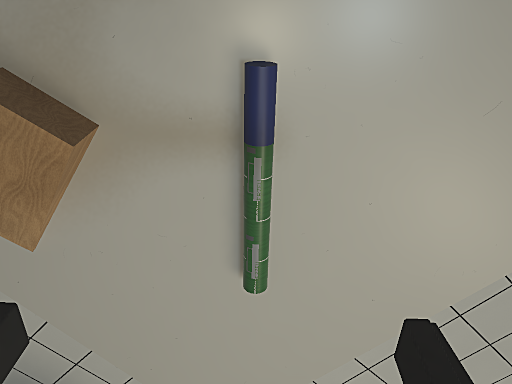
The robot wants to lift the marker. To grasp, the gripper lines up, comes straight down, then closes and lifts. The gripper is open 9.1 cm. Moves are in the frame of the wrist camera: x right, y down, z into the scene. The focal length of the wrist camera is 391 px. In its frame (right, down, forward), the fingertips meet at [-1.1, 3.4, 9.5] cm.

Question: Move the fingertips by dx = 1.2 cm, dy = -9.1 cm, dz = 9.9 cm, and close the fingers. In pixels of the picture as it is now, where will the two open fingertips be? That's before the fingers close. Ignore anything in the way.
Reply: [167, 72] and [350, 79]

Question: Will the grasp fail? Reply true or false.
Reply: false
